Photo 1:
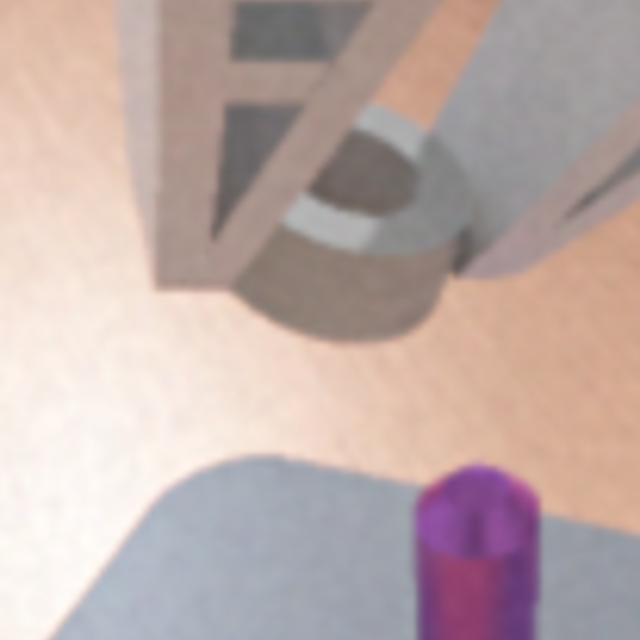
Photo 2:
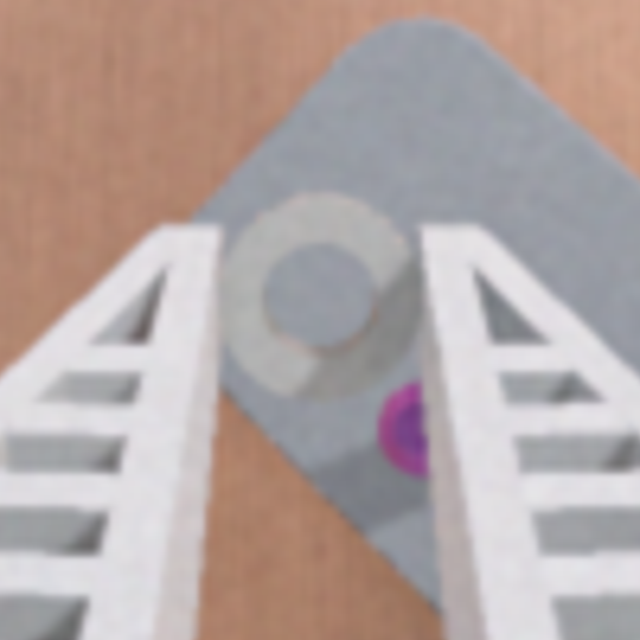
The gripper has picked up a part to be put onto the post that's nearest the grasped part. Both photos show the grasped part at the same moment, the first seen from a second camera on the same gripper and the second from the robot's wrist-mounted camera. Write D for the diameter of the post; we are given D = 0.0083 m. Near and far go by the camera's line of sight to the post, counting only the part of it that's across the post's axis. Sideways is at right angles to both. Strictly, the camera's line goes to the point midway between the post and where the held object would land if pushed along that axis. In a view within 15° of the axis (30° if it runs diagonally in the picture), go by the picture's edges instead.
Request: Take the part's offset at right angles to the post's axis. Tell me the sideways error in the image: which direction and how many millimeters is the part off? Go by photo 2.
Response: Left, 5.0 mm
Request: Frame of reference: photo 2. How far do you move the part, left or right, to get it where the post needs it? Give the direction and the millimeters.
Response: 5.0 mm right
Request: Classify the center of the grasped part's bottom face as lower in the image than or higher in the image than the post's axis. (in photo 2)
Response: Higher
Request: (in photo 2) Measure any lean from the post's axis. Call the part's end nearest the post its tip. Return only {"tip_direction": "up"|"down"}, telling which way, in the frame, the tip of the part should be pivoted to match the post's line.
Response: {"tip_direction": "down"}
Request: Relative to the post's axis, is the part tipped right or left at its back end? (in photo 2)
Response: Right
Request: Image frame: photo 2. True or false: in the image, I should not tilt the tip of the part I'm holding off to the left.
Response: True
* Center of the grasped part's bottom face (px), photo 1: [322, 261]
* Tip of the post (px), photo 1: [476, 487]
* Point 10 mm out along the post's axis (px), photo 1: [472, 356]
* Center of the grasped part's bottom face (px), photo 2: [320, 290]
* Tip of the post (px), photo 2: [418, 428]
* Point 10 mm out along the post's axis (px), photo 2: [388, 427]
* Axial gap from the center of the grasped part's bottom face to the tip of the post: 11.9 mm
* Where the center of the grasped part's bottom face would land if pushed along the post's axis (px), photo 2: [360, 304]
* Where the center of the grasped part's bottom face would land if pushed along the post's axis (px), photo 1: [340, 412]
